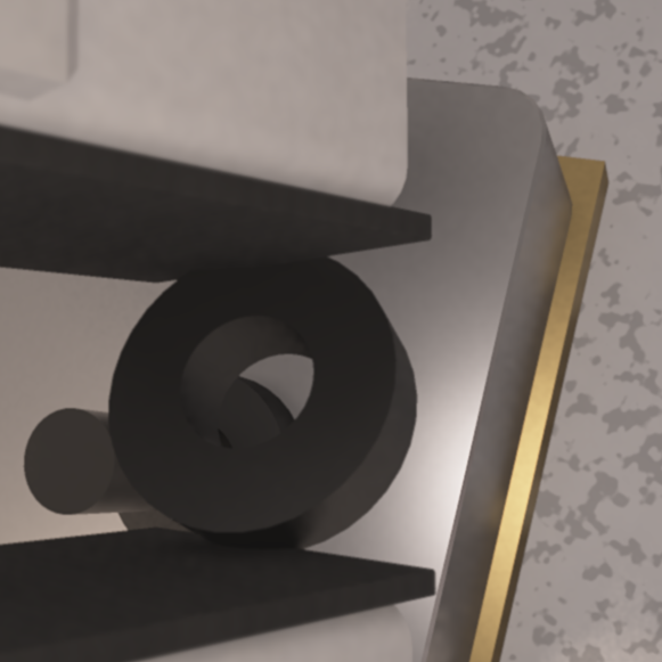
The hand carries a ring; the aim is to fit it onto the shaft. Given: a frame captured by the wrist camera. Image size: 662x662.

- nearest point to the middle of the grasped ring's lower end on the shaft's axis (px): (46, 460)
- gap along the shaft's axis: 2.4 mm
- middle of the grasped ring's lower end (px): (278, 414)
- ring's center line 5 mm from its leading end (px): (246, 381)
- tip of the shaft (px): (68, 461)
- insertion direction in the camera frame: [0.37, 0.12, 0.92]

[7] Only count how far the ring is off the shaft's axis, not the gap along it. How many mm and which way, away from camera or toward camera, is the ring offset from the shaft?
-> 15.4 mm toward the camera.
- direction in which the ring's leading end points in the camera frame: [0.34, 0.40, 0.85]
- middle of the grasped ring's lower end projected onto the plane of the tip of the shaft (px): (293, 417)
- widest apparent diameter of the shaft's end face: 107 px
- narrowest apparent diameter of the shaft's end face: 90 px

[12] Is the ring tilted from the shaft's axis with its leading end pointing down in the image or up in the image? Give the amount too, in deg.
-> down, 16 deg

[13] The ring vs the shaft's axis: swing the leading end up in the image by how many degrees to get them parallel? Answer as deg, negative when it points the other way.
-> 16
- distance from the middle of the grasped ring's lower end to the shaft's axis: 15.9 mm
